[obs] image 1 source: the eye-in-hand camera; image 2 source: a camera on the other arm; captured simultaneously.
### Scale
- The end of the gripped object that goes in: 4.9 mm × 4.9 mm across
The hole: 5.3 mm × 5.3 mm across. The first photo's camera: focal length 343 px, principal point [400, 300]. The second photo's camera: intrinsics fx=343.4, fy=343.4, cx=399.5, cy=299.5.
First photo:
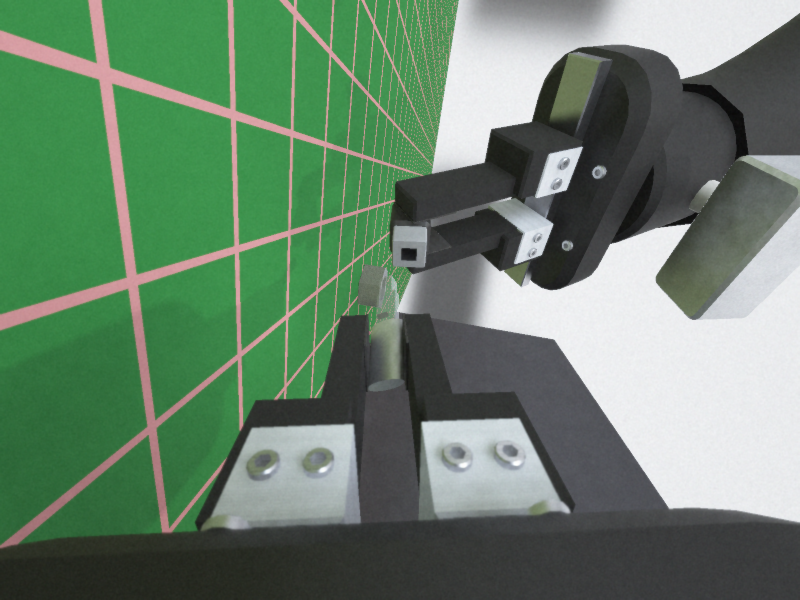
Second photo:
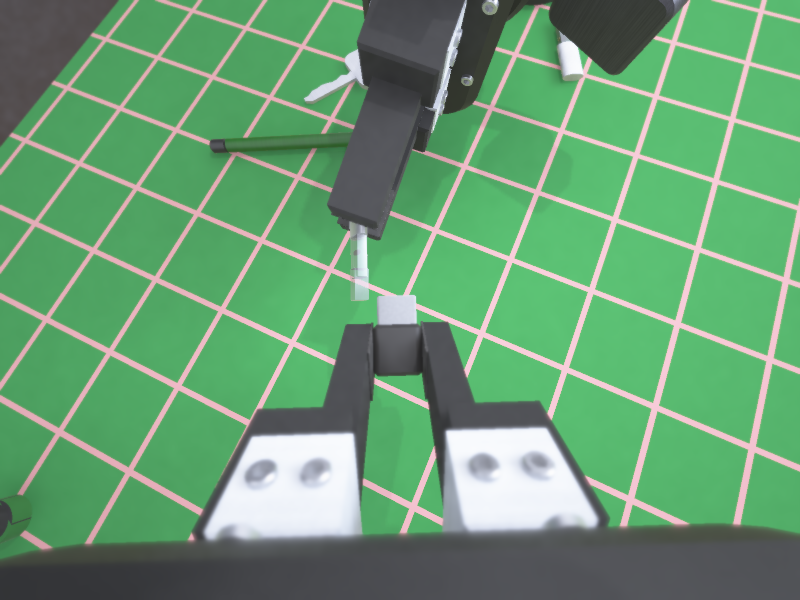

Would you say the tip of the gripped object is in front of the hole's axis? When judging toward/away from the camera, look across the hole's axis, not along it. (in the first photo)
No

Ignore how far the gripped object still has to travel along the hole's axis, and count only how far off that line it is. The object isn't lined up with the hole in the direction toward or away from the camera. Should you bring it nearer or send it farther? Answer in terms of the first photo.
Nearer

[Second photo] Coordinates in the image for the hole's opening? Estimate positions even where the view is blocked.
[396, 297]

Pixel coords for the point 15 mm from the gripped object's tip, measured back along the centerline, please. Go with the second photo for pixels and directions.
[358, 256]

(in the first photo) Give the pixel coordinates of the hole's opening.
[408, 254]

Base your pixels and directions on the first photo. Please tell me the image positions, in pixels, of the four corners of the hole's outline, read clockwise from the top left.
[401, 248], [416, 248], [416, 260], [401, 260]

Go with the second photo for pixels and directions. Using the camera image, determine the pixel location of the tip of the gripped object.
[359, 300]

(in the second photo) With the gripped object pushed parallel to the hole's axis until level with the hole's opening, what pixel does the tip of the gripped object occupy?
[359, 301]

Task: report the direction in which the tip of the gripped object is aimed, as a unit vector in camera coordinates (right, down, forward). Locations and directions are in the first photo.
[0.00, -0.70, 0.71]

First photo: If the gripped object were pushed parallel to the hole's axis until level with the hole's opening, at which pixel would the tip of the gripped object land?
[388, 280]

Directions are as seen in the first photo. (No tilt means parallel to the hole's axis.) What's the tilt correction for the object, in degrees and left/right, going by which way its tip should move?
3° right

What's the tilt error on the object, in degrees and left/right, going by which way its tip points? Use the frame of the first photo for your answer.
3° left

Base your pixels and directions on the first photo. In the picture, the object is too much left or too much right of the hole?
Too much left

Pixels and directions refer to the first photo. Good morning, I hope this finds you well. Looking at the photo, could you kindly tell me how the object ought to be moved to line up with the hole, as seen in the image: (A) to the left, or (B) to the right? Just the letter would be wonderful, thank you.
B

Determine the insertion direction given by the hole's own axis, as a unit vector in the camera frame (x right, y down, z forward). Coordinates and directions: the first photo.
[0.05, -0.70, 0.71]

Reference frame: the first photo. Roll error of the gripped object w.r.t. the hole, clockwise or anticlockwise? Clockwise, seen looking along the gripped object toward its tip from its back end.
Anticlockwise

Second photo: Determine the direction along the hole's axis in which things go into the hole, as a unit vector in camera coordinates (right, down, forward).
[0.03, 0.99, -0.12]

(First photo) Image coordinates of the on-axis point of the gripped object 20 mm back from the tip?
[387, 320]

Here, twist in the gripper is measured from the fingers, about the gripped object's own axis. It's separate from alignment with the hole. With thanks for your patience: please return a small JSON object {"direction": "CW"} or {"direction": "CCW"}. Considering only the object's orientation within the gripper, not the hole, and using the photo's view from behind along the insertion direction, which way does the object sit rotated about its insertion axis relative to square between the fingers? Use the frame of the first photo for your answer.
{"direction": "CCW"}

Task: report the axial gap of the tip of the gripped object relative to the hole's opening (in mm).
0

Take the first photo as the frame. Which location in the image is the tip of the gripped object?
[388, 281]

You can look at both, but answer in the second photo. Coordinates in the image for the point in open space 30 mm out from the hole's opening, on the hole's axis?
[394, 207]
